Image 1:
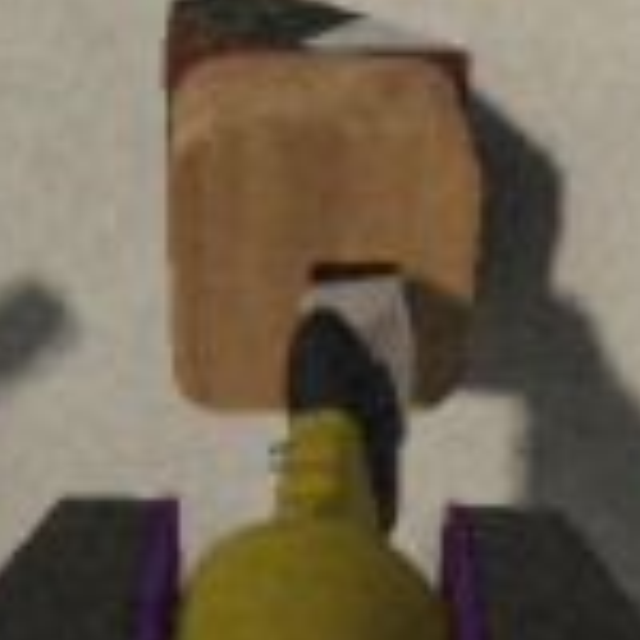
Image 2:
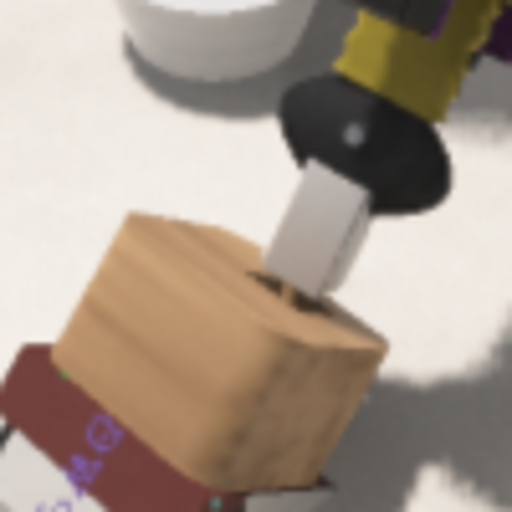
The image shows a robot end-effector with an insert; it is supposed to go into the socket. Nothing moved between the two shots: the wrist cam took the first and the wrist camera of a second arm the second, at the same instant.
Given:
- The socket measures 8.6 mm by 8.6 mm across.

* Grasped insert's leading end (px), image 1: (361, 319)
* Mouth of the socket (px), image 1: (360, 306)
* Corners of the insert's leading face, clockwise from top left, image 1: (308, 287), (397, 275), (413, 351), (326, 361)
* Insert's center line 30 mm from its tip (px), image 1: (329, 541)
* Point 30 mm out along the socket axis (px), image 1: (384, 524)
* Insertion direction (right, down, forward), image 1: [-0.04, -0.72, 0.69]
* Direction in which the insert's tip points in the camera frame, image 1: [0.10, -0.72, 0.69]
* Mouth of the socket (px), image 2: (291, 293)
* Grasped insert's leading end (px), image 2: (300, 277)
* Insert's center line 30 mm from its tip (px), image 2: (412, 45)
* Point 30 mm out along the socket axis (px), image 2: (420, 67)
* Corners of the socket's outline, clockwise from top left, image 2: (245, 271), (284, 276), (337, 315), (299, 312)
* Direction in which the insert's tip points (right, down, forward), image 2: [-0.42, 0.88, 0.22]
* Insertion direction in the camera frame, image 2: [-0.49, 0.87, 0.10]
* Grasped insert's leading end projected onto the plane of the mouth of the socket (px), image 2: (291, 293)
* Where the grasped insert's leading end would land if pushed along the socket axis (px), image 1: (360, 306)
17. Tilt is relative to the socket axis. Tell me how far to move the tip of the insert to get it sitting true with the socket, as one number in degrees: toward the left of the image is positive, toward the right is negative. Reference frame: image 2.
3°
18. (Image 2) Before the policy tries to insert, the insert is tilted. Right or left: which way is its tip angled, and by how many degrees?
Right, 3 degrees
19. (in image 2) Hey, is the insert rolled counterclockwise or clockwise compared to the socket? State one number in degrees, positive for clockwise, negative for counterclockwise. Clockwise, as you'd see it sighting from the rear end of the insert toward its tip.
-14
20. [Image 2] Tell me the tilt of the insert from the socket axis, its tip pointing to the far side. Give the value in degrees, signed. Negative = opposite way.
+7
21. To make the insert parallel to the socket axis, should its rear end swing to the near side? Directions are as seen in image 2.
No
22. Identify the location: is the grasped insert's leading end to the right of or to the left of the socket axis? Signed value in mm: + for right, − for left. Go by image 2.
-0.1
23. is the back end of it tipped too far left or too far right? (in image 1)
left
